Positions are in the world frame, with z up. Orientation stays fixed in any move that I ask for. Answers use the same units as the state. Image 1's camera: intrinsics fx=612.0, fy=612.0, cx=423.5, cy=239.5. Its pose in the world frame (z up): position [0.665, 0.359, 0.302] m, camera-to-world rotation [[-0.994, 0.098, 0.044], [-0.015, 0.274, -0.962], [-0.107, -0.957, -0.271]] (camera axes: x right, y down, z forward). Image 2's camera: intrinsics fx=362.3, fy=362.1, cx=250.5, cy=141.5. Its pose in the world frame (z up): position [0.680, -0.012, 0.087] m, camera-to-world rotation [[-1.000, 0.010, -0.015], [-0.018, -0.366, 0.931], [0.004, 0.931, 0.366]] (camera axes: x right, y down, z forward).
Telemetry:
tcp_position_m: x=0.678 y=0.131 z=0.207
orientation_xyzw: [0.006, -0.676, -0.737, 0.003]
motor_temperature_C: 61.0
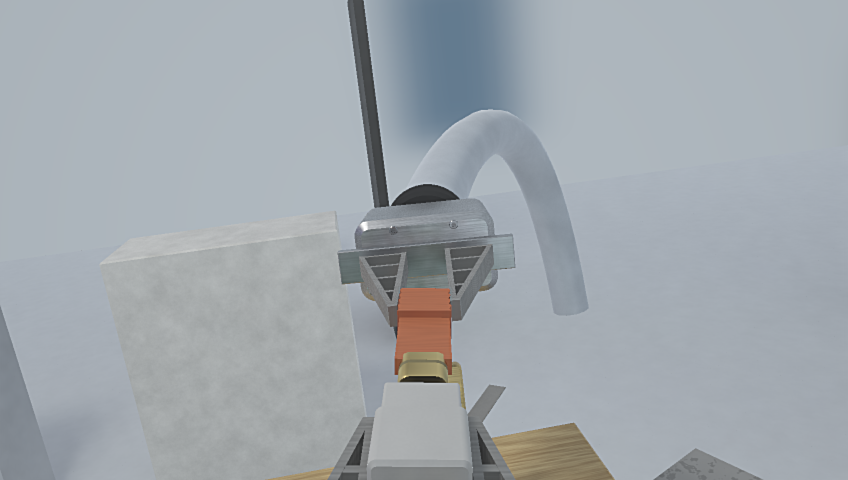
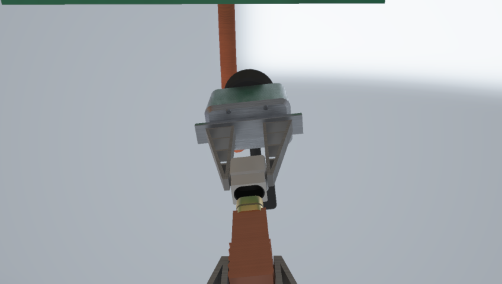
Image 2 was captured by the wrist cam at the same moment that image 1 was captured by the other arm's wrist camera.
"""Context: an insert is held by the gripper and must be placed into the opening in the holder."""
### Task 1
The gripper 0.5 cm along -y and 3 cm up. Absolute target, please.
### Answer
x=0.678 y=0.126 z=0.237
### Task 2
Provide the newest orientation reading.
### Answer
[0.006, -0.676, -0.737, 0.003]
